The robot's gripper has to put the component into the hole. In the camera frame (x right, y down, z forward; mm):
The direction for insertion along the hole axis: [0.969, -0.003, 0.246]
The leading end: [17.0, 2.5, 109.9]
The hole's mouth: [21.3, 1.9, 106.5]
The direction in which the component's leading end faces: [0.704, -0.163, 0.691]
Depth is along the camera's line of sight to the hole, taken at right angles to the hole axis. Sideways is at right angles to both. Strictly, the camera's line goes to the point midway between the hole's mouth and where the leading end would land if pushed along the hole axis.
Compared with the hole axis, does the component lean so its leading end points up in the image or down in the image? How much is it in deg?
up, 9.9°
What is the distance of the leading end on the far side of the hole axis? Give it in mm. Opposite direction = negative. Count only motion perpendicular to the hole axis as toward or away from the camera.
4
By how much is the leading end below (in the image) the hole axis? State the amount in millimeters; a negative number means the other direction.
0
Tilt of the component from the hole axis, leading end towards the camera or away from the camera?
away
